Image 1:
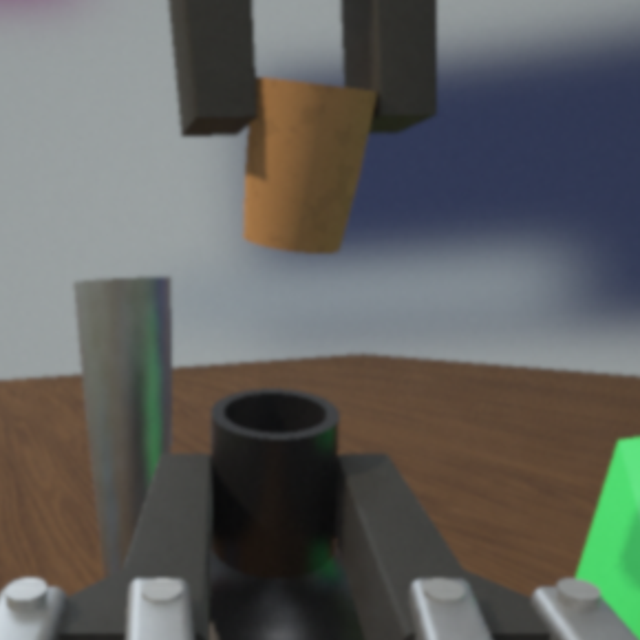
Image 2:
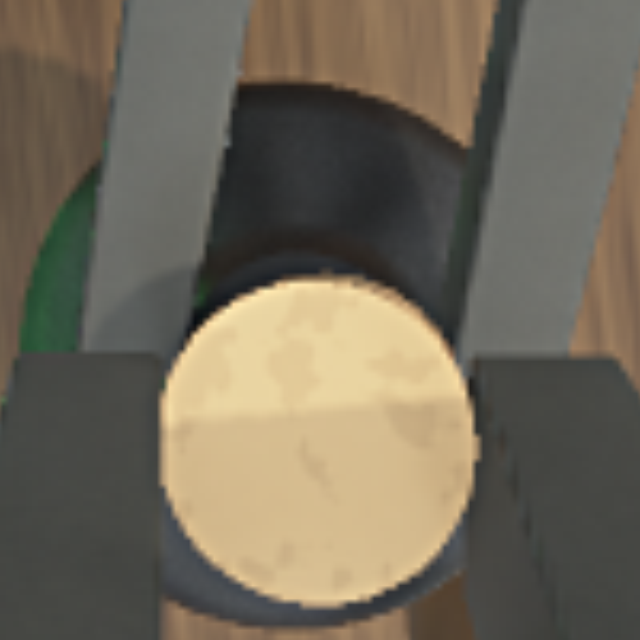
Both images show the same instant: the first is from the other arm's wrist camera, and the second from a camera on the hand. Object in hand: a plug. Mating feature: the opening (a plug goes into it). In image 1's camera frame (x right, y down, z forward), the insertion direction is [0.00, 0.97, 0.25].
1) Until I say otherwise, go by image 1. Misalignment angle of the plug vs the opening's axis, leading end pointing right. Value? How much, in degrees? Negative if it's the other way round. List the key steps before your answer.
Leading end at (291, 242)
20 mm back along its center line: (310, 108)
If it were straight, that would be at (294, 107)
The difference has a component of 16.7 px right
At about 6.92 px/mm, that's 16.7 / 6.92 = 2.4 mm
Its back end leans asin(2.4 / 20) = 7° that way, so its leading end points left
Answer: -7
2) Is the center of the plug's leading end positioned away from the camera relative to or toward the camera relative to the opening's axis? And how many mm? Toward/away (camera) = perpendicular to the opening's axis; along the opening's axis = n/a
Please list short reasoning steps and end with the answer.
Leading end at (291, 242), opening at (275, 411)
Gap along the axis ≈ 29.9 mm
Pushed straight in, it lands at (287, 426)
Its miss has a component of 14.4 px toward the camera
Scale that way ≈ 2.45 px/mm
Offset = 14.4 / 2.45 = 5.9 mm
Answer: toward, 5.9 mm
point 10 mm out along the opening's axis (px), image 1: (276, 355)
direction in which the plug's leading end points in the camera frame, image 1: [-0.12, 0.97, 0.23]
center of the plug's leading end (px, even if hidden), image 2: (337, 388)
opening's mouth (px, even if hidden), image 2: (315, 416)
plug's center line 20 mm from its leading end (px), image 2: (319, 433)
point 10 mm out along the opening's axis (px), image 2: (324, 436)
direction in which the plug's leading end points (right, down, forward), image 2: [0.14, 0.08, 0.99]
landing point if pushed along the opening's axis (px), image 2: (309, 335)
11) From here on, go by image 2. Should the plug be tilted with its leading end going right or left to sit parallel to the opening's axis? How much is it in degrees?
left, 7°
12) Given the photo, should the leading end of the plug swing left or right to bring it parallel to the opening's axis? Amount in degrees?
left, 7°
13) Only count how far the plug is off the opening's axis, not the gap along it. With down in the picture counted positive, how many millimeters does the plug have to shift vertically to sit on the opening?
6.2 mm
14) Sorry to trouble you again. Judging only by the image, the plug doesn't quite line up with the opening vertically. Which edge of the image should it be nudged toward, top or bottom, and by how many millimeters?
Bottom, 6.2 mm
